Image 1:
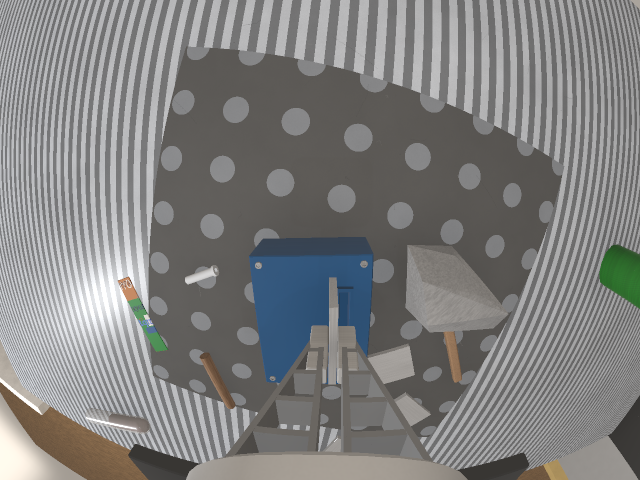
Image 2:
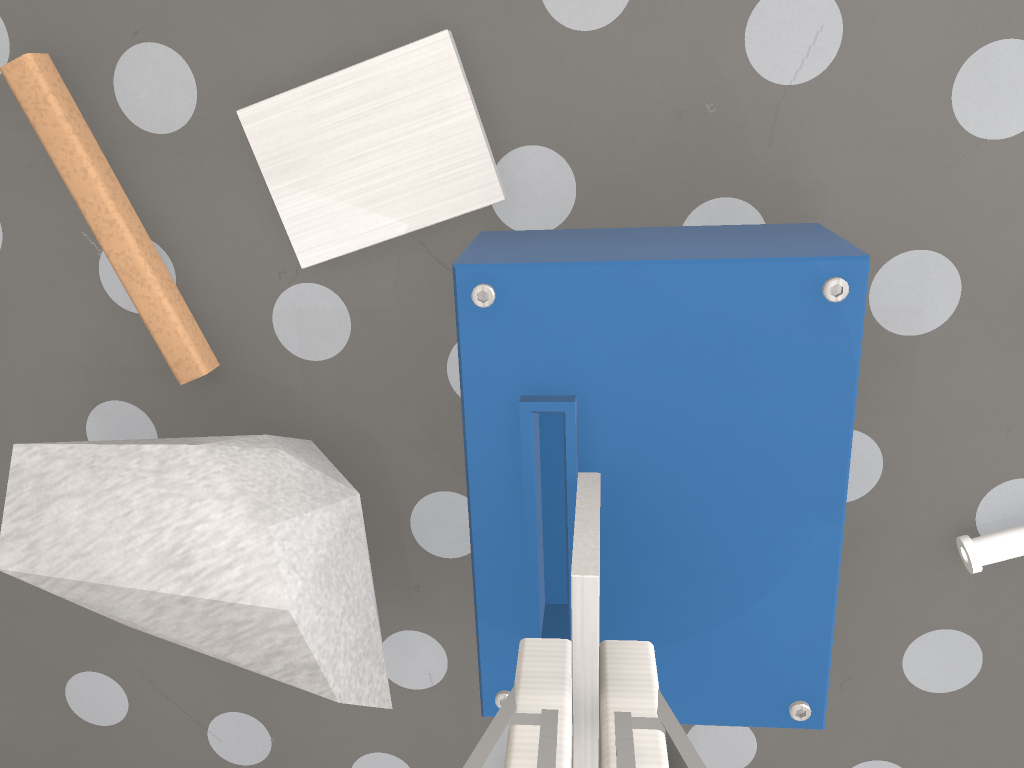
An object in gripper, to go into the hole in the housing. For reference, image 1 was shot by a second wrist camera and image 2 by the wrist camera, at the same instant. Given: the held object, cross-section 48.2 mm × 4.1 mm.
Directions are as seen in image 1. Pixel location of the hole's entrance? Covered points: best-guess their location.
x=344, y=328
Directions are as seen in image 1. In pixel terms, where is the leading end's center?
x=332, y=314
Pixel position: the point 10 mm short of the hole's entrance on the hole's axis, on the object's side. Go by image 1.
x=344, y=337
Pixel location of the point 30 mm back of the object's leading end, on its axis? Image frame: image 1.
x=333, y=343
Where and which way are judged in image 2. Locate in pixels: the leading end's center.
x=589, y=584
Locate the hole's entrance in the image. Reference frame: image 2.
x=551, y=534
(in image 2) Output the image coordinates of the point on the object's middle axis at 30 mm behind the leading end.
x=585, y=687
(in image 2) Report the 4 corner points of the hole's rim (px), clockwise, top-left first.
x=532, y=413, x=562, y=413, x=568, y=644, x=540, y=643
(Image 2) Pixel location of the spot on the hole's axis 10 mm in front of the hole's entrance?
x=547, y=562
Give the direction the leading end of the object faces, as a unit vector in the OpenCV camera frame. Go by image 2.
[0.10, -0.33, 0.94]
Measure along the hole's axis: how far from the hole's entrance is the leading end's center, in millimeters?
0.2 mm
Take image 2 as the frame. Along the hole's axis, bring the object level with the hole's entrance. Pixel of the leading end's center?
x=589, y=584
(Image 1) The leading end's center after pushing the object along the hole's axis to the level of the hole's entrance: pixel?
x=332, y=313
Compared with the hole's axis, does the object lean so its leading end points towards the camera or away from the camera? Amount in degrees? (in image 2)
0°
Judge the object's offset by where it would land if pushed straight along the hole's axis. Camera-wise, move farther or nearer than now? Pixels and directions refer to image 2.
Nearer
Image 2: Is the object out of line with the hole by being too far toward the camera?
No
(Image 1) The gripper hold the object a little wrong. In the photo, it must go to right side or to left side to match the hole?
Right side
